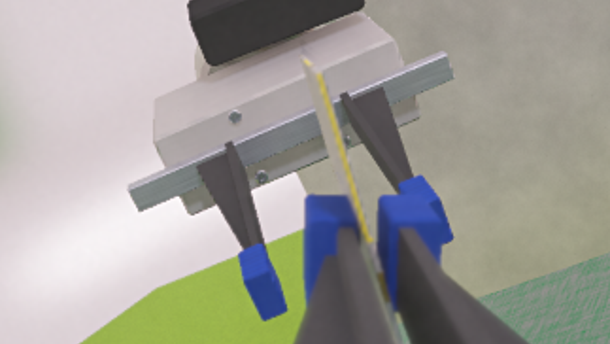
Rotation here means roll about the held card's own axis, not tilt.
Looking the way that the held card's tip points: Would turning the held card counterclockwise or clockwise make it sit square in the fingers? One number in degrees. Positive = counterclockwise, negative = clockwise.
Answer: -18
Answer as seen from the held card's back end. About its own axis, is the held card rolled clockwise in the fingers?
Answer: no
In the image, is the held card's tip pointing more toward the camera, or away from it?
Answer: away
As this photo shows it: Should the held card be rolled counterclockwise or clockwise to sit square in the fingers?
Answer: clockwise
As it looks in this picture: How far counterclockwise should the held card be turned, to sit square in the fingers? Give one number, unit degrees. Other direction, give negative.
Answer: -18
